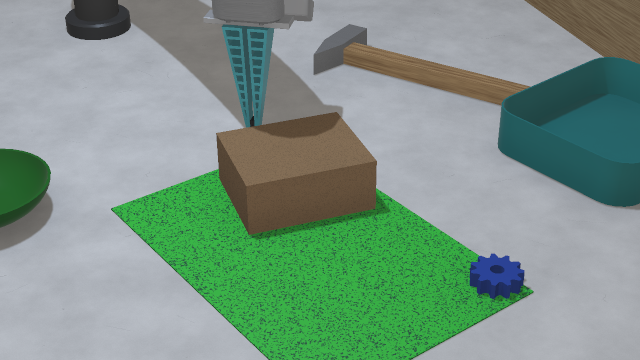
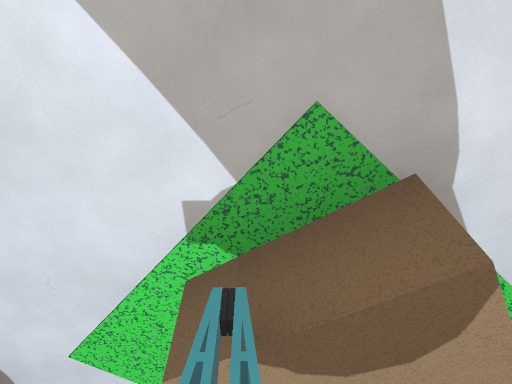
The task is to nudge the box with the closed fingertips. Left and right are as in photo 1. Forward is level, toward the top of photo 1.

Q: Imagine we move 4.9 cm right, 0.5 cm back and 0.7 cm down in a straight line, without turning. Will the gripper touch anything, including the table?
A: Yes.
